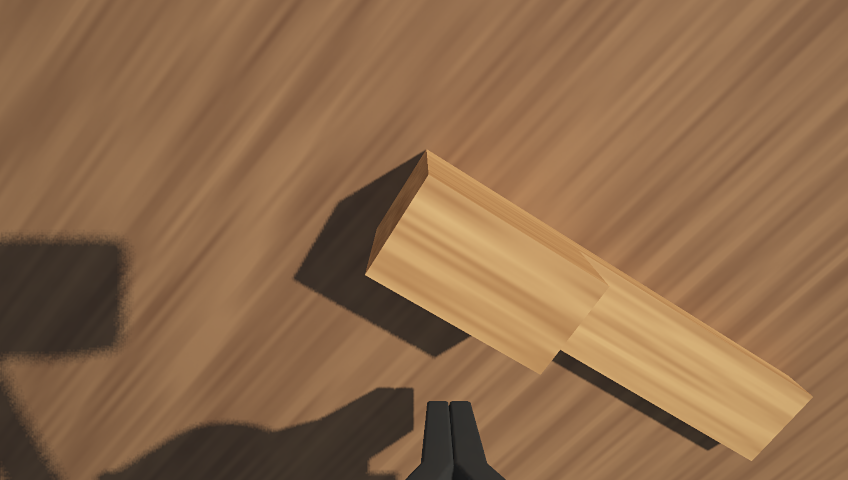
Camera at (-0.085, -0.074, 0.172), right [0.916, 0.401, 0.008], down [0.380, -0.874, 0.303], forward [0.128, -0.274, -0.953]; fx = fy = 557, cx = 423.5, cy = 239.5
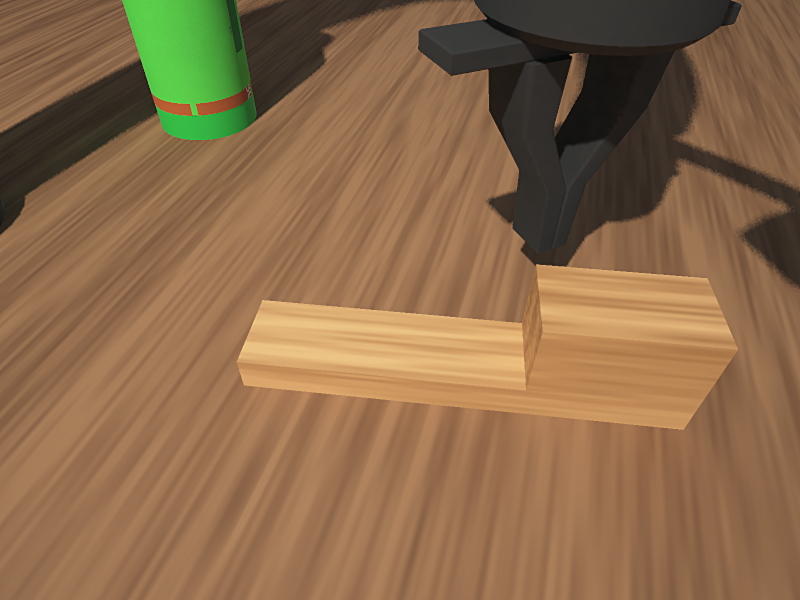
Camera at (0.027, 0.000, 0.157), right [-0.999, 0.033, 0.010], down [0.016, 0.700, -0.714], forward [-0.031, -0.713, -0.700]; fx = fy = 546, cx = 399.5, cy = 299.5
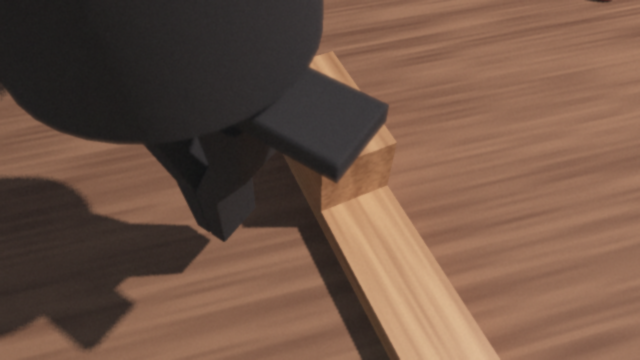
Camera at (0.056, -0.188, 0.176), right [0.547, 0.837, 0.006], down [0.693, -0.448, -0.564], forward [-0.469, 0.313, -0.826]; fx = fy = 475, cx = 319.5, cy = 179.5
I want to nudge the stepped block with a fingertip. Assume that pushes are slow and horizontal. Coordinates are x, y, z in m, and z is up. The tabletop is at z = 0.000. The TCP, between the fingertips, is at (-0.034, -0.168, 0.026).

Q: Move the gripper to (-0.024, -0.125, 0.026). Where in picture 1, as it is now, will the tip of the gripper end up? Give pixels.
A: (544, 321)

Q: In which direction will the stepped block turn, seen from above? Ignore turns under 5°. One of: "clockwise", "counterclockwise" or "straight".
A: straight

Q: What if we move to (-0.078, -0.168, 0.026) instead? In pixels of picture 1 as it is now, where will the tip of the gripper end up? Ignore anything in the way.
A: (315, 377)

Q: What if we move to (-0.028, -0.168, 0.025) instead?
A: (466, 429)

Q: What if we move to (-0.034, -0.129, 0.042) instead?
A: (515, 348)
